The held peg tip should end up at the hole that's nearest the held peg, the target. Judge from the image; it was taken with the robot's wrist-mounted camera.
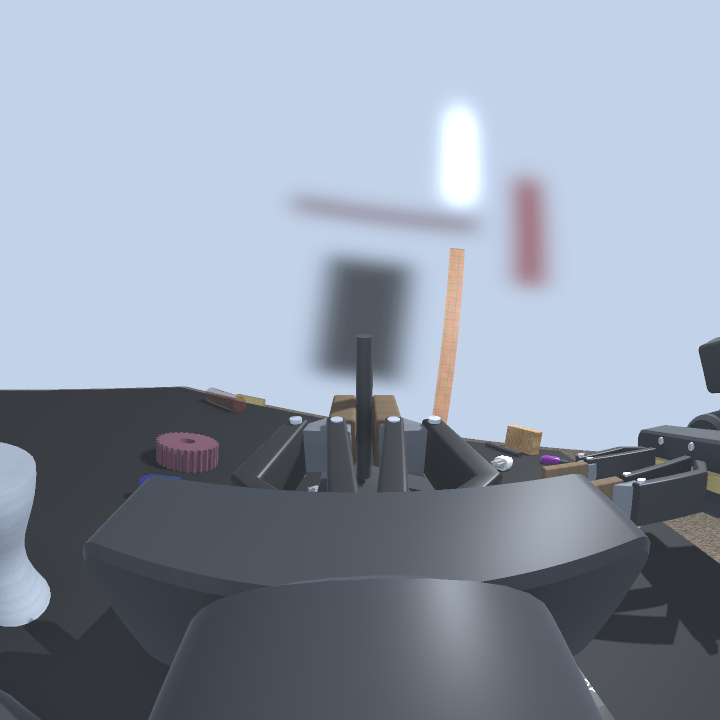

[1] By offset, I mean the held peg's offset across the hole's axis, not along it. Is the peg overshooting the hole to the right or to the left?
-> right

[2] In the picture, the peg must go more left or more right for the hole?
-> More left

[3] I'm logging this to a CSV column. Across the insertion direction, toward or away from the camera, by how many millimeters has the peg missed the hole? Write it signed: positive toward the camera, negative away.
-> 2.6

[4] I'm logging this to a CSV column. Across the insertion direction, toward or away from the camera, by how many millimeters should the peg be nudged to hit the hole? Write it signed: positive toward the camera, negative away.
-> -2.6

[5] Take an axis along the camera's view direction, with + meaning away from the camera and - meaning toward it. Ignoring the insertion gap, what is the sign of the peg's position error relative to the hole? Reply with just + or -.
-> -

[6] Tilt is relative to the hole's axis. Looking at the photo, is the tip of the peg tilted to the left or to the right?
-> To the right.

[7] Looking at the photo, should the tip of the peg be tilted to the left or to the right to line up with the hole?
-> To the left.

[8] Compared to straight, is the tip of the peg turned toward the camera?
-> No
